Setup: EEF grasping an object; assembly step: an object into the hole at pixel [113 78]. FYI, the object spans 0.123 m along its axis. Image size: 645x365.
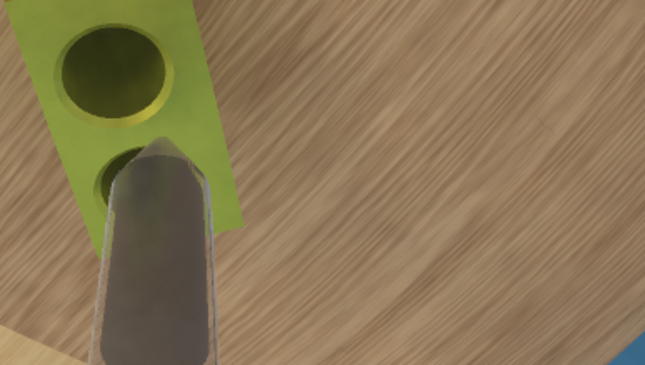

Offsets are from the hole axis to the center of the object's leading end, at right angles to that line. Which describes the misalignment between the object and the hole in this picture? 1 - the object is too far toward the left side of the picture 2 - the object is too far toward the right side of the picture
2
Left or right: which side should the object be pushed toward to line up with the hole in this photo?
left
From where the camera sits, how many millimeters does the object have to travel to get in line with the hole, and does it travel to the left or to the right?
10.4 mm, to the left
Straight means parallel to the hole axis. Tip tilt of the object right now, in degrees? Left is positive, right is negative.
-5.5°
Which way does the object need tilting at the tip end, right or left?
Left
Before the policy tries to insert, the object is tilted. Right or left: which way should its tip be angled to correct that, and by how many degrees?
Left, 5.5 degrees
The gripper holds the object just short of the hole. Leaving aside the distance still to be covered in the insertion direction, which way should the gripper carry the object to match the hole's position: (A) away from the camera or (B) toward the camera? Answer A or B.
B
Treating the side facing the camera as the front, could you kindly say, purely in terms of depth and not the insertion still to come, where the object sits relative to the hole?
Behind it
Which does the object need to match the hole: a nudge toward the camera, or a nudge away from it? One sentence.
It needs a nudge toward the camera.
